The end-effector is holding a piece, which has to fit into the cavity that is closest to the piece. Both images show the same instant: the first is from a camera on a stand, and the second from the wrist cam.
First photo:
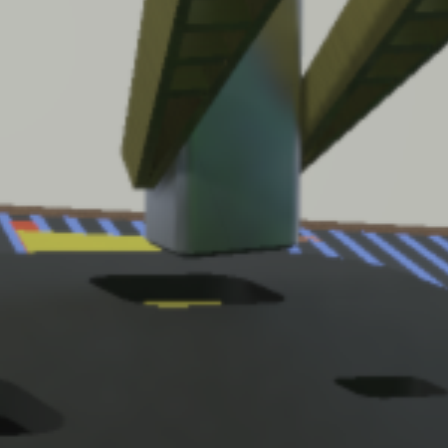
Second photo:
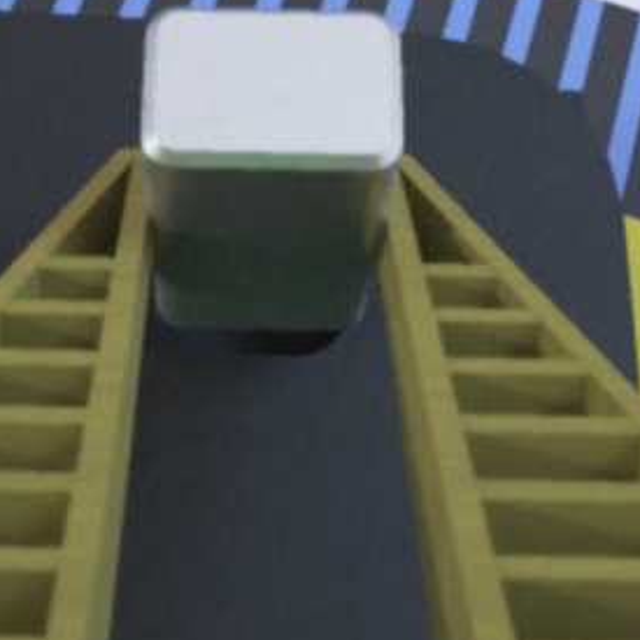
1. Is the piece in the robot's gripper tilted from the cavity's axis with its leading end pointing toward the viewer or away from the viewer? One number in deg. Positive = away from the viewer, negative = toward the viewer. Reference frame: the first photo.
2
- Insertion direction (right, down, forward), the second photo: [-0.09, 0.45, 0.89]
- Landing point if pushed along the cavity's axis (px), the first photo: (217, 293)
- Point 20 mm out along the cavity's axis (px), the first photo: (197, 146)

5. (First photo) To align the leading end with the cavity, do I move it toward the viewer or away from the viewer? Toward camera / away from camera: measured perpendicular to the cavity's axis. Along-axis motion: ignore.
Away

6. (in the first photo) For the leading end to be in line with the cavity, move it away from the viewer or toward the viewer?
Away
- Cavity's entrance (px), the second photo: (221, 258)
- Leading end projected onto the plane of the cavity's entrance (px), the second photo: (254, 289)
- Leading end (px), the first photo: (221, 245)
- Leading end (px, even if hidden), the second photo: (260, 264)
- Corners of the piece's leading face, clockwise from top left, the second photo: (170, 206), (352, 210), (353, 324), (166, 321)

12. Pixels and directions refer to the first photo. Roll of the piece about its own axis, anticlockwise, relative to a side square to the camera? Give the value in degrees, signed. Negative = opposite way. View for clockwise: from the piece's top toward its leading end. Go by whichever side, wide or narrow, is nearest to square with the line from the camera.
28
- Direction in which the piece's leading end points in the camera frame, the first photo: [0.00, 0.99, 0.13]

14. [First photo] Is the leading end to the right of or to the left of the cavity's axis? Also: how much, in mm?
4.3 mm right

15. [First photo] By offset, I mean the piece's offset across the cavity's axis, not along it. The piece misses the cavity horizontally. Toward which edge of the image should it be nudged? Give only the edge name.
left
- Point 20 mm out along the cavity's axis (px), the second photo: (239, 176)

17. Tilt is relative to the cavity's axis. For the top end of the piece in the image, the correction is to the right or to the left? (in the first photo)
right

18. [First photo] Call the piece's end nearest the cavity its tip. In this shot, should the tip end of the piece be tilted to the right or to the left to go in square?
It should be tilted to the left.
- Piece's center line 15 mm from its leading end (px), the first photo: (222, 138)
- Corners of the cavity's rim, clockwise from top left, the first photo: (75, 275), (233, 273), (300, 302), (135, 306)
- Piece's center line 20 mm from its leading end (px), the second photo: (266, 178)
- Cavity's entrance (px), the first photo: (186, 289)
